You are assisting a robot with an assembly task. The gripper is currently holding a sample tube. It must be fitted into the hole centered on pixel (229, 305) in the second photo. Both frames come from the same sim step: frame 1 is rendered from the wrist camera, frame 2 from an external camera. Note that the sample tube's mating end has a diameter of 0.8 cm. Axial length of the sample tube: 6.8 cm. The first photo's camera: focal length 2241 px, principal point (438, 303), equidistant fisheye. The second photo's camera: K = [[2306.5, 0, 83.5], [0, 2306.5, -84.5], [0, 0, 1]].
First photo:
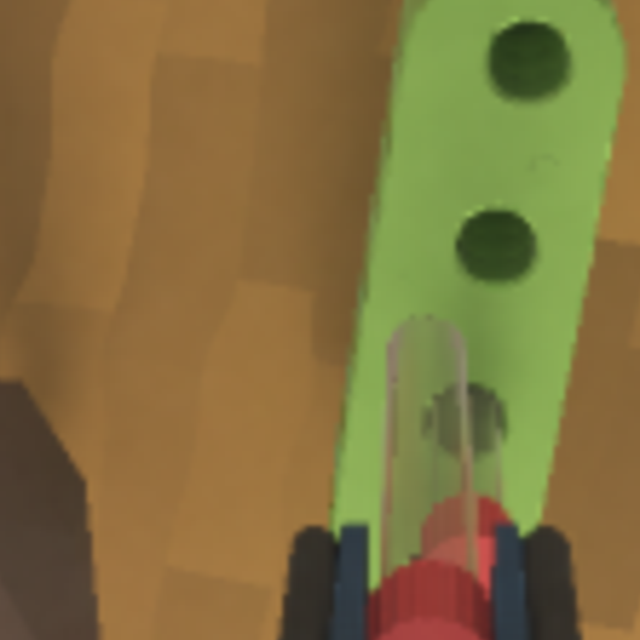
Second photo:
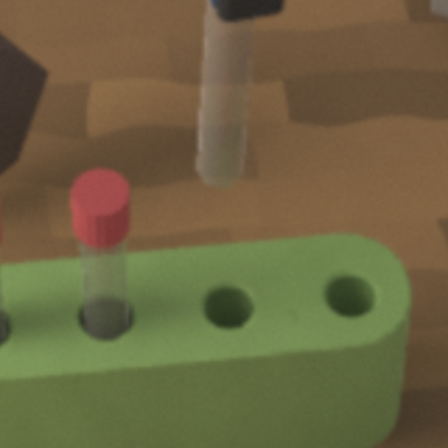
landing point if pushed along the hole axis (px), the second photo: (218, 270)
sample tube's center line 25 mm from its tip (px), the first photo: (427, 446)
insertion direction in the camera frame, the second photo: [0.04, 0.69, 0.72]
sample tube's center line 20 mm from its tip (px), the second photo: (225, 99)
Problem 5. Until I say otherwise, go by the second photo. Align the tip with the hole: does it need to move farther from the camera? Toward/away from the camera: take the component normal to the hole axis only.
no
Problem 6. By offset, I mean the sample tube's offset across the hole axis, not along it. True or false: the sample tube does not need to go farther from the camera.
True
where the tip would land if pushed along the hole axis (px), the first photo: (427, 245)
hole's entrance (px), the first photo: (496, 247)
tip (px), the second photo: (219, 170)
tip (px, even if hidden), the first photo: (426, 348)
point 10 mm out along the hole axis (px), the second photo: (229, 273)
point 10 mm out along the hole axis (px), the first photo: (498, 279)
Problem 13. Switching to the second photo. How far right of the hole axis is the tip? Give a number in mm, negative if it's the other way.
-2.0
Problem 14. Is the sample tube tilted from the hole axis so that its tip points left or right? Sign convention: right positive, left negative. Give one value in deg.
-2
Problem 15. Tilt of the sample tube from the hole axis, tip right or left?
left
